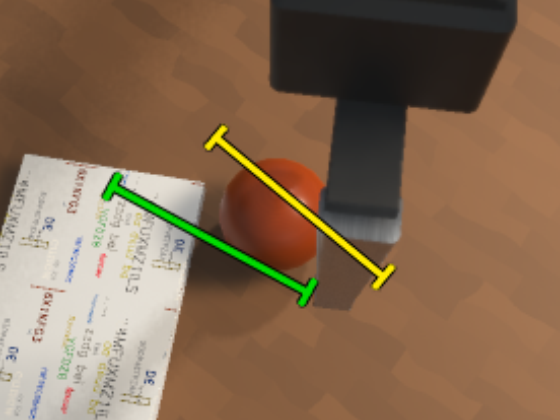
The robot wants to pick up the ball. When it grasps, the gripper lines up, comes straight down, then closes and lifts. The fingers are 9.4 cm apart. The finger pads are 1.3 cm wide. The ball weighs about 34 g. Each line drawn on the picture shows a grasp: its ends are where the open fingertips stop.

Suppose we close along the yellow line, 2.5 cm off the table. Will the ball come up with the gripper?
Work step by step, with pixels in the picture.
Open fingertips: (216, 137) and (383, 276)
Way in: clear.
The fingers overlap it by 2.2 cm from their tips.
Width at the pads: 4.6 cm
Once gripped, the pads press on it about 15° from head-on.
Weight: about 34 g
Center of mass: (276, 214), 0.9 cm horizontally from the middle of where it's gripped
The pads can hold that.
Answer: Yes.
